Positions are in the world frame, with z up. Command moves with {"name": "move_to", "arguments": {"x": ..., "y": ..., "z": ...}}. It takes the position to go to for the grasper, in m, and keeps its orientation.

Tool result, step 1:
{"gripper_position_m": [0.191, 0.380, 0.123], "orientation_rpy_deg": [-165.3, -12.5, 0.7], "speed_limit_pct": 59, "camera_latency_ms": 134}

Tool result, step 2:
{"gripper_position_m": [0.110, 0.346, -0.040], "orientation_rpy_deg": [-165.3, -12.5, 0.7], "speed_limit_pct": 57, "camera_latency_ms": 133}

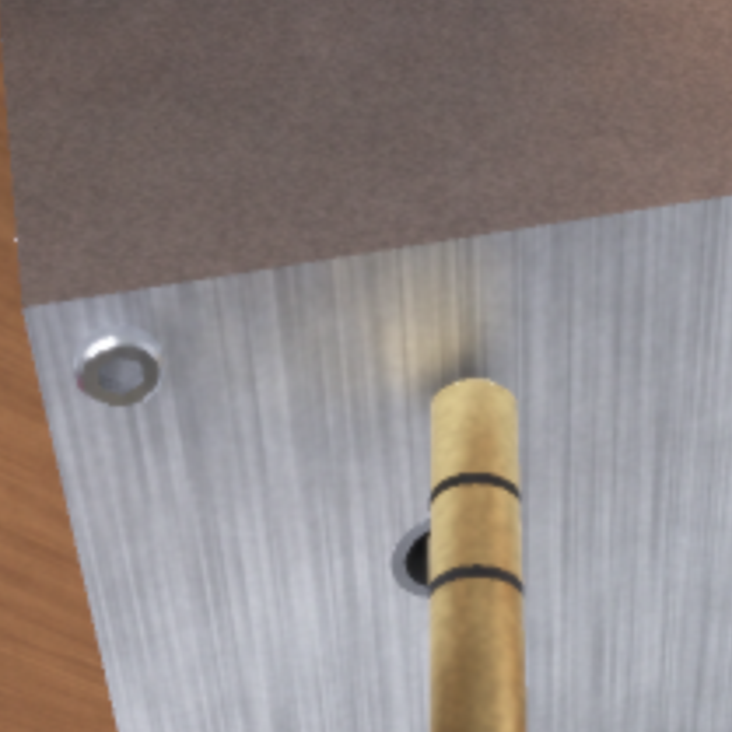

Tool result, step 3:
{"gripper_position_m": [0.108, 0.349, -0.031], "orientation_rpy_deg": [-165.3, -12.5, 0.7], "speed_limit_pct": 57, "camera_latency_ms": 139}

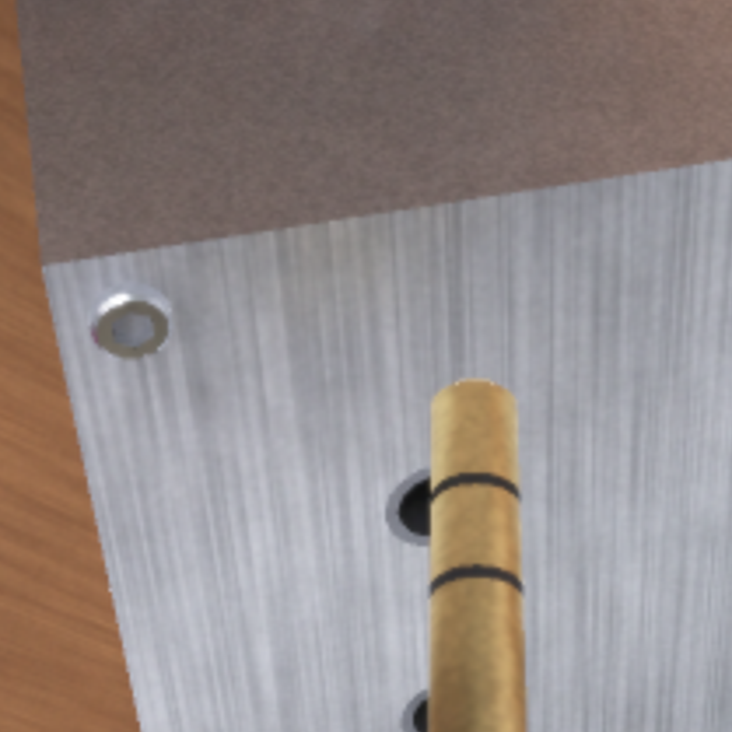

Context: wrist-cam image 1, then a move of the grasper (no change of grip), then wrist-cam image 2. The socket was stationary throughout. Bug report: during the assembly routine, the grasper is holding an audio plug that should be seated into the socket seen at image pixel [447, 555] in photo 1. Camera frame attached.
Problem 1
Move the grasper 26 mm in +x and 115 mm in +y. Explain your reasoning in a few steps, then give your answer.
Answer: Now at [0.108, 0.349, -0.031]
Move by [0.026, 0.115, 0.000]
x: 0.108 + 0.026 = 0.134
y: 0.349 + 0.115 = 0.464
z: -0.031 + 0.000 = -0.031
Answer: {"name": "move_to", "arguments": {"x": 0.134, "y": 0.464, "z": -0.031}}
